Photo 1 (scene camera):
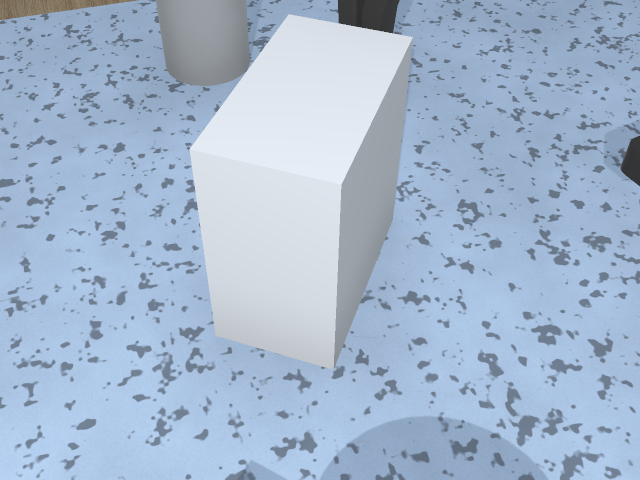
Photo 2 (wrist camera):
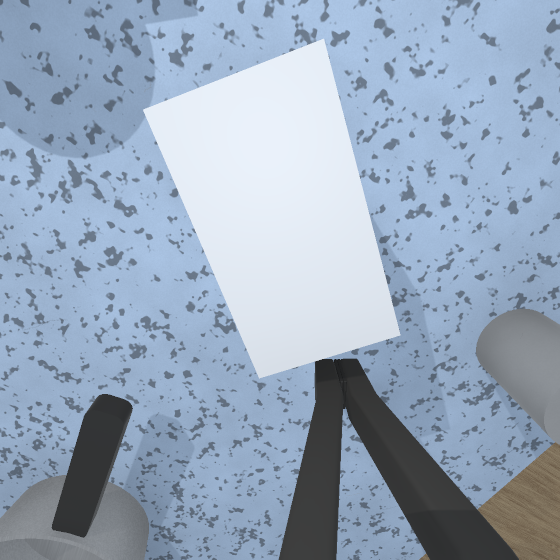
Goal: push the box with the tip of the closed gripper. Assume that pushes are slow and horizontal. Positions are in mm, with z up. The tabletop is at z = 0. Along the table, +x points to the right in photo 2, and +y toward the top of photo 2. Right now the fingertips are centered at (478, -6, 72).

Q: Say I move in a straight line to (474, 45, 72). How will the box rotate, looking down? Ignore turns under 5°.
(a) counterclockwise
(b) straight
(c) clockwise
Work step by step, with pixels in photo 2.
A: The push goes from (336, 372) to (332, 260).
In photo 2, it goes mostly up.
The center of mass is at (282, 209). Projected to the push's height, it's at (283, 219).
The push's line passes right of the center of mass.
Pushing up, right of the center of mass, turns it counterclockwise.
Answer: a
